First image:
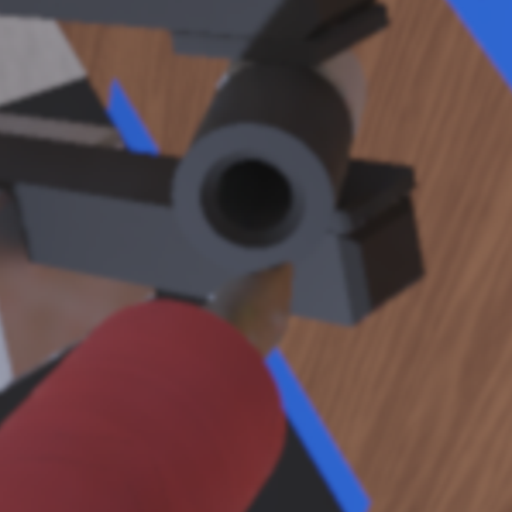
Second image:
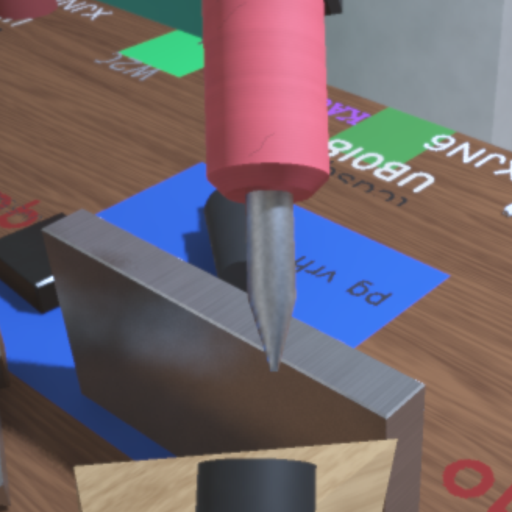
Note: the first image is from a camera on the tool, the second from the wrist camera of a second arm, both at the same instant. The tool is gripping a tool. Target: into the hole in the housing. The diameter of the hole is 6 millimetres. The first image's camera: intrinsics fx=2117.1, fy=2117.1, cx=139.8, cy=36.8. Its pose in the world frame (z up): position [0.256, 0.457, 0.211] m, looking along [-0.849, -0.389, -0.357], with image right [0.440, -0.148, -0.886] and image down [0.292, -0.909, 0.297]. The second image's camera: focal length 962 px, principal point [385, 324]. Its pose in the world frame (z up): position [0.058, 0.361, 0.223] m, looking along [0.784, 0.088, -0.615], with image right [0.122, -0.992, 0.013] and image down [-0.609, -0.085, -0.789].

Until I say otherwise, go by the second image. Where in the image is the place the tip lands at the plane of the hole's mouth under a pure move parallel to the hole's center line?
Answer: [271, 469]
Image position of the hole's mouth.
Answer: [257, 465]
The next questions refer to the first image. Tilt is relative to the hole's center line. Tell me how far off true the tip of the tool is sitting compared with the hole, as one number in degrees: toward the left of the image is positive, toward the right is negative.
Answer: -10°
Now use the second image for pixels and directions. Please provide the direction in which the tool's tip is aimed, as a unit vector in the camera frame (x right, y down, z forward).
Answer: [0.04, 1.00, -0.09]
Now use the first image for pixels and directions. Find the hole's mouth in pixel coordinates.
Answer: [252, 200]
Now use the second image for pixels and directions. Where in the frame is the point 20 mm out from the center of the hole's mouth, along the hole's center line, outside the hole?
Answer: [263, 283]
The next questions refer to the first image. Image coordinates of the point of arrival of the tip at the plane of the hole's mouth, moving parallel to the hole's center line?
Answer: [307, 206]
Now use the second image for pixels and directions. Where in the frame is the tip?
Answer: [274, 371]
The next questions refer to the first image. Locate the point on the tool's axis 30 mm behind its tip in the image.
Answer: [129, 465]
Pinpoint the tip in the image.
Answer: [288, 266]
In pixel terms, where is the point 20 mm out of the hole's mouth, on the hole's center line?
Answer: [208, 314]
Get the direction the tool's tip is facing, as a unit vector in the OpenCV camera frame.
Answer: [0.37, -0.29, 0.88]
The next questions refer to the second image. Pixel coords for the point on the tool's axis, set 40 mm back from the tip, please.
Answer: [264, 26]
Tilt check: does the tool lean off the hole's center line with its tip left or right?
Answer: Right
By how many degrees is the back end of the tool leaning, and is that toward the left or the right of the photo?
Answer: 4°, toward the left.
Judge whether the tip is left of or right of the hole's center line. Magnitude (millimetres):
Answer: Right, 1.5 mm
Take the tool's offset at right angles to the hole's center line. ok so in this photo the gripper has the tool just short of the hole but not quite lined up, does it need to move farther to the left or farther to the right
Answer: farther to the left
